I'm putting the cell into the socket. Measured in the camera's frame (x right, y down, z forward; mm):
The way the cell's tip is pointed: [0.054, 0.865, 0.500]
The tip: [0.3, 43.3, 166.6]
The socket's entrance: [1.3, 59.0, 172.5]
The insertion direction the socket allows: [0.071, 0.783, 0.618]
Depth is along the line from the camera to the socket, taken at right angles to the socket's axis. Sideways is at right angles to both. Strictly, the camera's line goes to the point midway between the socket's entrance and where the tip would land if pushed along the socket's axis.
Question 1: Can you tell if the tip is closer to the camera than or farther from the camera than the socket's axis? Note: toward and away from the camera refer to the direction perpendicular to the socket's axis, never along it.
farther

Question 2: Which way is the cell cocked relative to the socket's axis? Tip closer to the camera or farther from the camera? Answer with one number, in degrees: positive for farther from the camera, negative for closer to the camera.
-8

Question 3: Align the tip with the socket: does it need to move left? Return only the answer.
yes

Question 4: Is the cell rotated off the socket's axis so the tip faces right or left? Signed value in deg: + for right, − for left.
-2
